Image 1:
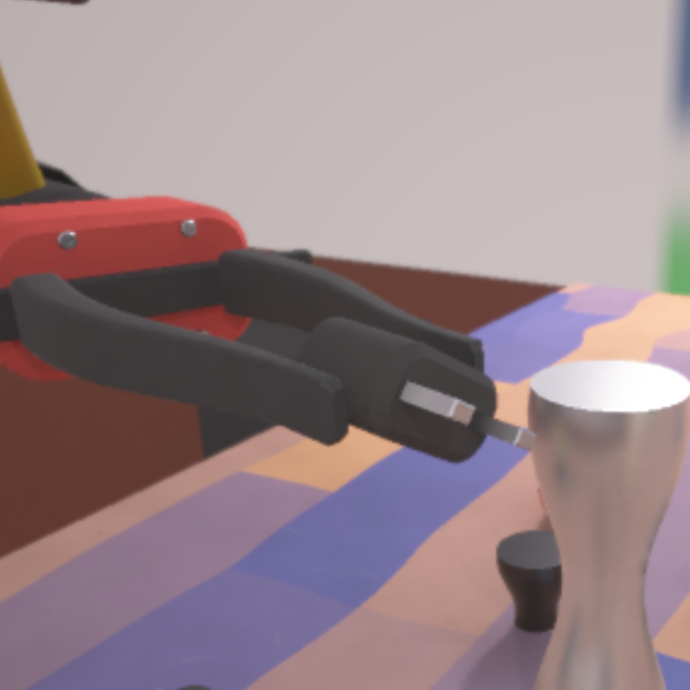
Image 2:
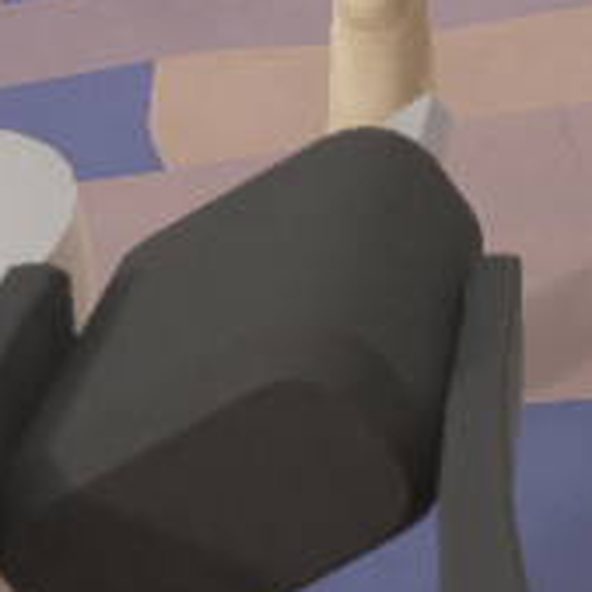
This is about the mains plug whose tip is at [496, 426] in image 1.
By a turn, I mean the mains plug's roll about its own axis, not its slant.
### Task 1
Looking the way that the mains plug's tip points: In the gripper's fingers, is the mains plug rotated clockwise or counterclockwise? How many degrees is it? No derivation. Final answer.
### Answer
Counterclockwise, 31.8°
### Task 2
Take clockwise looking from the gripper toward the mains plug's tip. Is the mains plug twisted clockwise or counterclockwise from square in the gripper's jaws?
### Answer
Counterclockwise
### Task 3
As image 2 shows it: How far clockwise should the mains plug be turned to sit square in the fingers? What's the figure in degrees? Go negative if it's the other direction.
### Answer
31.8
